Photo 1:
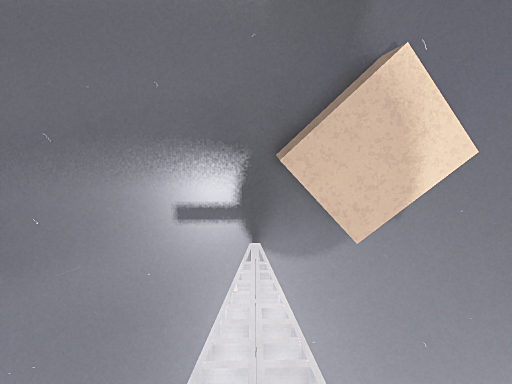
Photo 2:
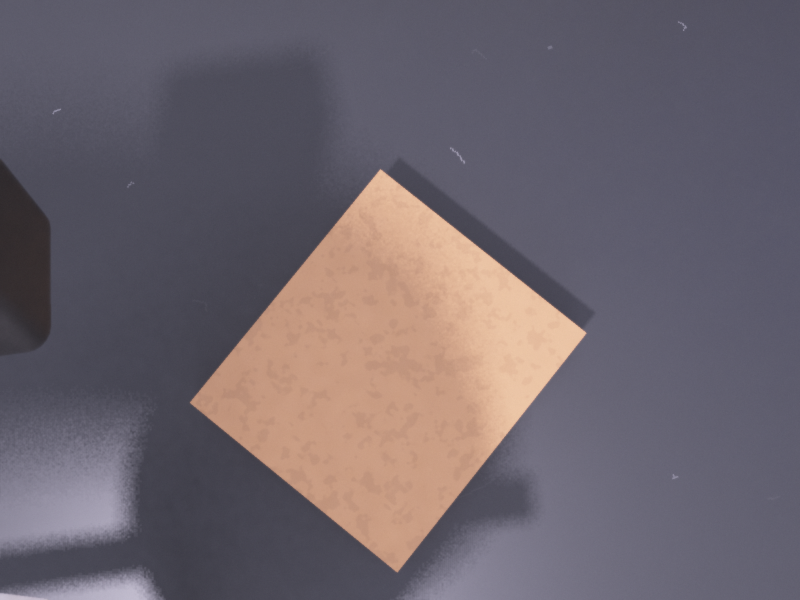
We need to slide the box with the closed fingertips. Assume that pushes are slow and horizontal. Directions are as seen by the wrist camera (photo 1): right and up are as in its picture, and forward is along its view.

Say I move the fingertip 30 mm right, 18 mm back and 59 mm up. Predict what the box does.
It slides, and turns clockwise by about 15° (seen from above).

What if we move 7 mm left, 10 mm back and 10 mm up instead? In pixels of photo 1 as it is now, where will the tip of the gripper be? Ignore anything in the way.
(244, 238)
